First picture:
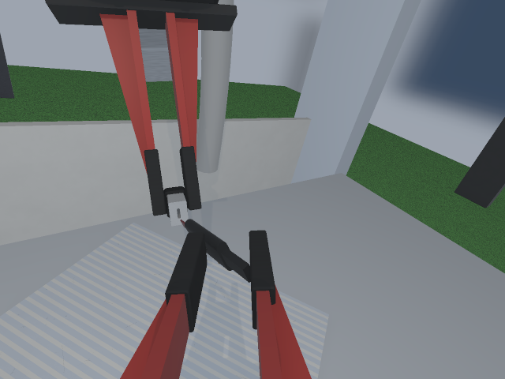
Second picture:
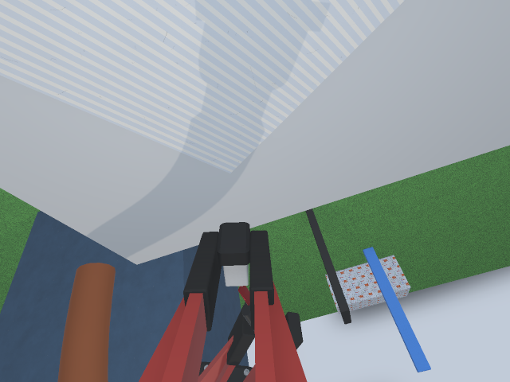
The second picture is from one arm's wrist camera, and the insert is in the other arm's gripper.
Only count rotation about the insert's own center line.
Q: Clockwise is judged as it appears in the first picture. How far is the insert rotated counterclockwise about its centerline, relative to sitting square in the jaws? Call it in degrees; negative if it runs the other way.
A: 22.0
